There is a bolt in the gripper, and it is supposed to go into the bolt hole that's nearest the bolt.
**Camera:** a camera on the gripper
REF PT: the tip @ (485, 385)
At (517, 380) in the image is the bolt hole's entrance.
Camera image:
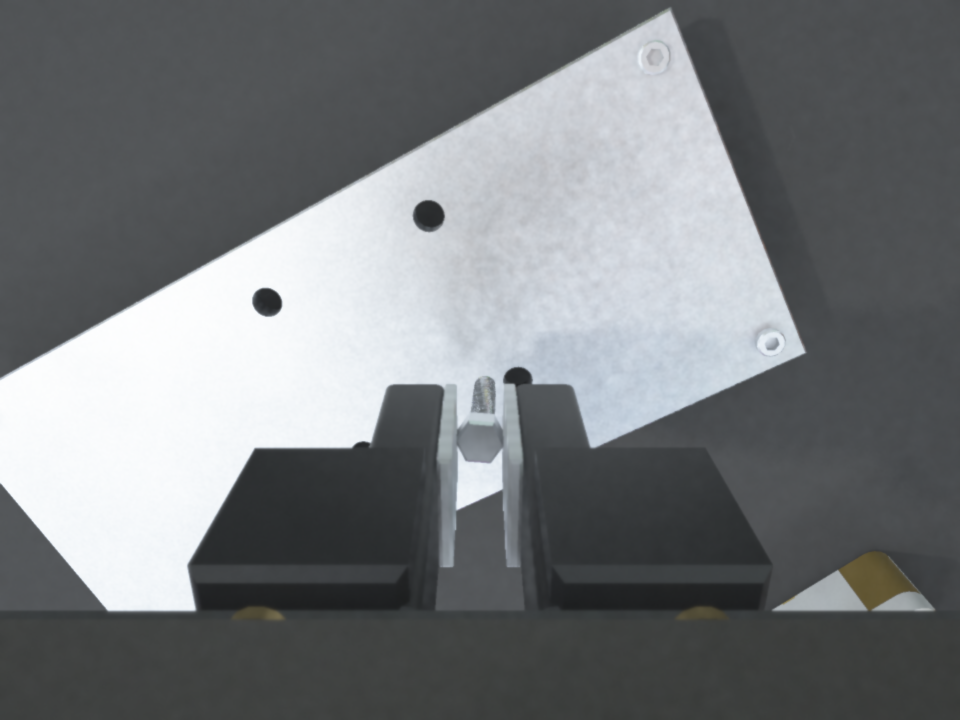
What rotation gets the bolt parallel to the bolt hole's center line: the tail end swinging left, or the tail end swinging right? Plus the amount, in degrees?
Right, 1 degree
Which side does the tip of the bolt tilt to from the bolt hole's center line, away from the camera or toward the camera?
Away
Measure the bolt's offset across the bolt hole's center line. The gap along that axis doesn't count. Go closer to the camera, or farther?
Farther.
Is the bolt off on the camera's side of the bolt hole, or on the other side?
the camera's side
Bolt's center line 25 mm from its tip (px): (480, 436)
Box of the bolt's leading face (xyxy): [474, 375, 496, 396]
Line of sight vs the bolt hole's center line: 22 degrees
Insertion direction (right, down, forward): [0.01, -0.34, 0.94]
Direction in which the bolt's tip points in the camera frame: [0.04, -0.26, 0.97]
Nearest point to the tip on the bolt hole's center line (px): (519, 395)
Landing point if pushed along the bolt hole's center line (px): (485, 371)
